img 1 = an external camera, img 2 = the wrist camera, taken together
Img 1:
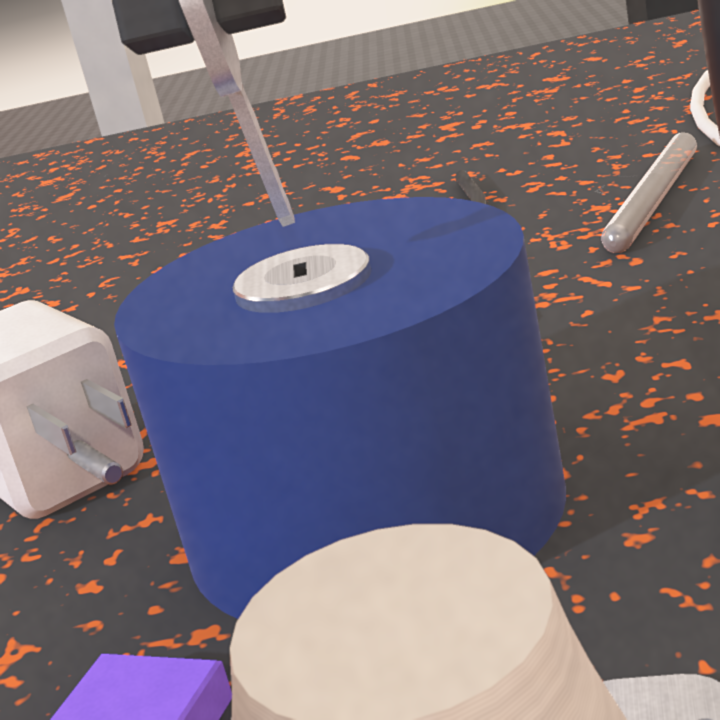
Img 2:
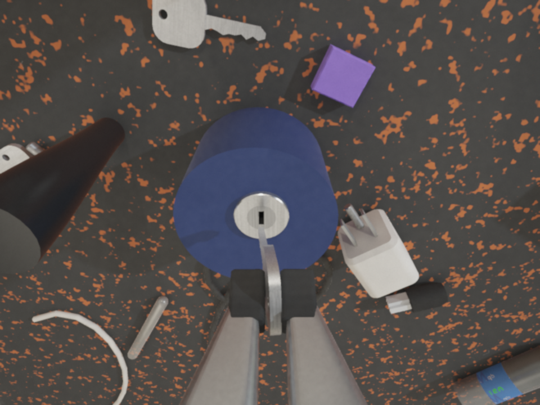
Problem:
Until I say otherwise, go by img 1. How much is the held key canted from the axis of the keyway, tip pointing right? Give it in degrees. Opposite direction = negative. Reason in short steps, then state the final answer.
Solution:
Tip at [288, 221]
30 mm back along its center line: [226, 65]
If it were straight, that would be at [246, 49]
The difference has a component of 22.9 px left
At about 6.22 px/mm, that's 22.9 / 6.22 = 3.7 mm
Its tail end leans asin(3.7 / 30) = 7° that way, so its tip points right
Final answer: 7

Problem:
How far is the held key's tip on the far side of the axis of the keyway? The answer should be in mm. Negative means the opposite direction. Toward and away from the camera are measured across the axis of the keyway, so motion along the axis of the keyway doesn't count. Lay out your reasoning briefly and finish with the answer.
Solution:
Img 1: tip at [288, 221], keyway at [300, 270]
Img 2: tip at [260, 231], keyway at [261, 217]
Let g be the gap along the axis, d the offset away from img 1's camera, and s the offset to the right in img 1
s ≈ 0.1 mm
In img 1 it looks 8.5 mm out along the axis: 0.94 g + 0.33 d = 8.5
In img 2 it looks 5.7 mm out along the axis: 0.59 g + 0.81 d + 0.09 s = 5.7
Solving: g = 8.8 mm, d = 0.6 mm
Final answer: 0.6

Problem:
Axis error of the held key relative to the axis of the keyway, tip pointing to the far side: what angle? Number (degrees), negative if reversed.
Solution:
11
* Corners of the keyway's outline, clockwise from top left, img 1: [293, 264], [306, 261], [307, 275], [293, 278]
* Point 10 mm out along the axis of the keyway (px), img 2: [260, 232]
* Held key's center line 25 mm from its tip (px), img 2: [266, 263]
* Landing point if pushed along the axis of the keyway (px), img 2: [261, 219]
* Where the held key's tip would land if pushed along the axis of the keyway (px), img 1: [300, 268]
